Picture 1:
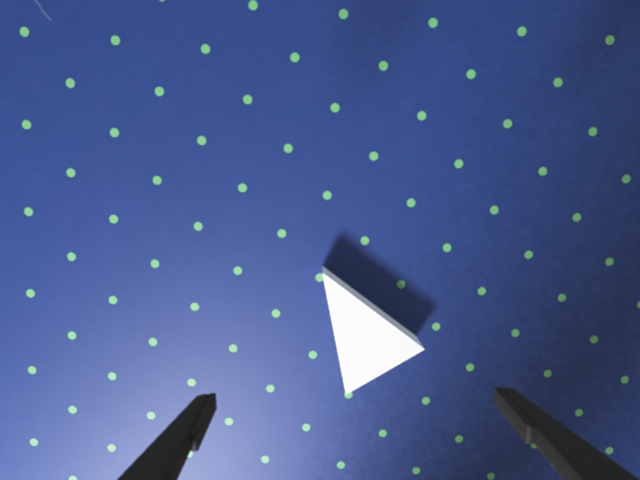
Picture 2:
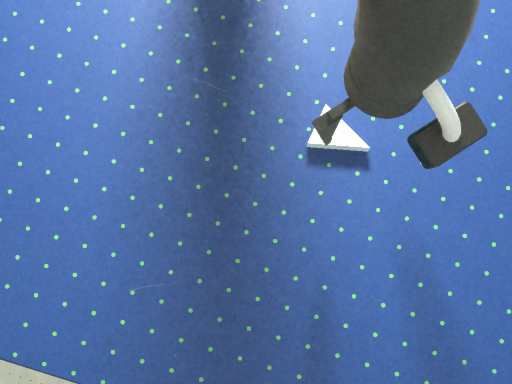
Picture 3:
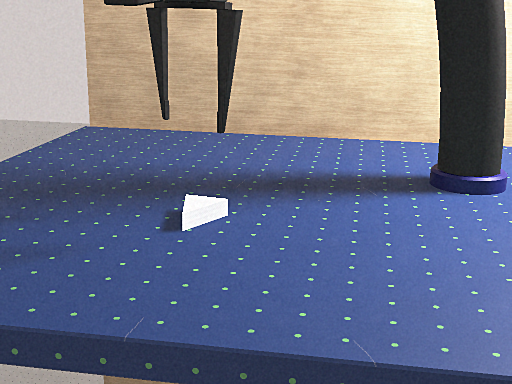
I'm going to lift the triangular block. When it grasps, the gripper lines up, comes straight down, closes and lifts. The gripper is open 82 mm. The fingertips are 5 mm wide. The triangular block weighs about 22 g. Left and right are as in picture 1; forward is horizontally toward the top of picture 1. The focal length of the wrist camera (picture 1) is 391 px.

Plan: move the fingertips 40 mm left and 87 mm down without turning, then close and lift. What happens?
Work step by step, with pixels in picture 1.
Open fingertips: (181, 306) and (340, 303)
Their height above the table: 11 mm
Way in: a finger hits the triangular block at (344, 310).
Answer: A finger hits the triangular block on the way in.
